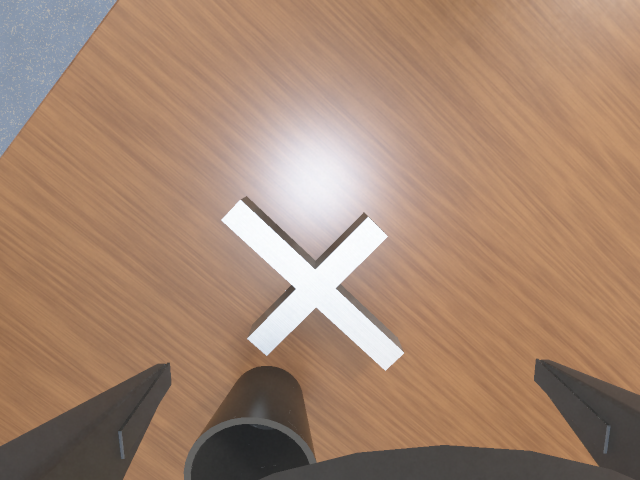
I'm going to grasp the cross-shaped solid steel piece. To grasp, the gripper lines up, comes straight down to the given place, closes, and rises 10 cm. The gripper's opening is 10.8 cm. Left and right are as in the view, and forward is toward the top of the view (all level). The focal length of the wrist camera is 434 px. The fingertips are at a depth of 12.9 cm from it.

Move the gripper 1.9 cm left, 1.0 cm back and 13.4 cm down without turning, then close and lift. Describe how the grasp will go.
It's held firmly, and lifts cleanly.
